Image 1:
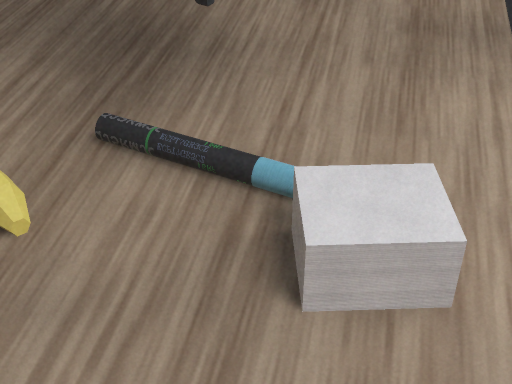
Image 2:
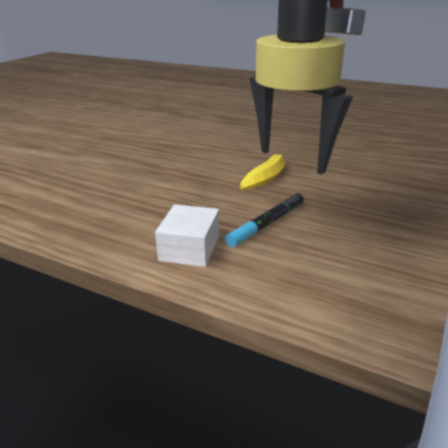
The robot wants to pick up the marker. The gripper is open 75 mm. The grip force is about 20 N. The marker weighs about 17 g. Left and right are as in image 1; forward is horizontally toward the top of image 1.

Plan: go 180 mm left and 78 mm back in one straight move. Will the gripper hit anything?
No
